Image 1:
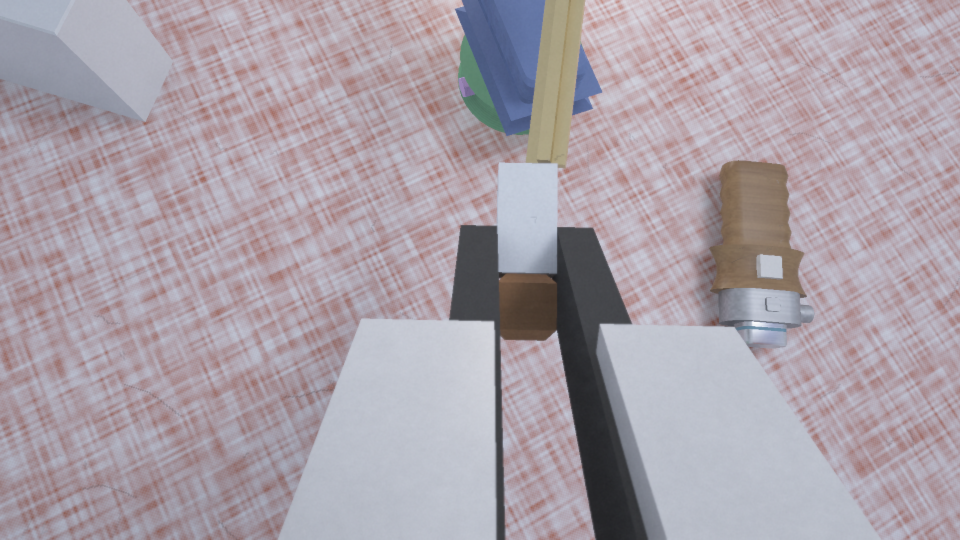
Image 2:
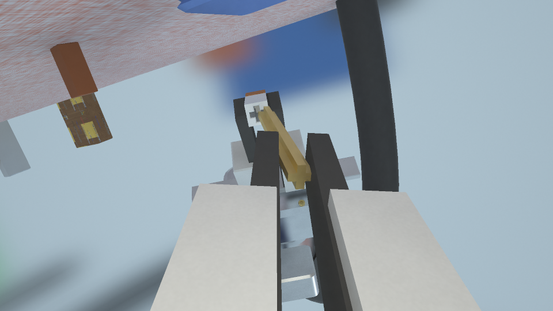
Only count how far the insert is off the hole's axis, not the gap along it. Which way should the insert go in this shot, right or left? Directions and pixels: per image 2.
It should go left.
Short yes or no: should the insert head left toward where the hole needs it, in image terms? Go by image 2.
Yes
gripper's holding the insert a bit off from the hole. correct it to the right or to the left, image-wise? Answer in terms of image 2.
to the left
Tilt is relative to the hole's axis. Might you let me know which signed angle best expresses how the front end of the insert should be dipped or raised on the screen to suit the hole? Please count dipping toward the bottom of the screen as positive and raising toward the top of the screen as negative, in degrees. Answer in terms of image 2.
+2°
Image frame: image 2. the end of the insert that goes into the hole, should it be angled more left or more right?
right
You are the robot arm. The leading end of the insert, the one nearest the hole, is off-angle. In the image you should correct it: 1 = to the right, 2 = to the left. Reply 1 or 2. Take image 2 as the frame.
1
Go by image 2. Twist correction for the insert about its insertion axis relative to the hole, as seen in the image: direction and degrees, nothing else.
counterclockwise 13°
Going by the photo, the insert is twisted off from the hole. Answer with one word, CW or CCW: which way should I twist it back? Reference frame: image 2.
CCW
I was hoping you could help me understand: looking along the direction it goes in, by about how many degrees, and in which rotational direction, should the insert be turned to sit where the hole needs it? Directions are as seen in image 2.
13° counterclockwise
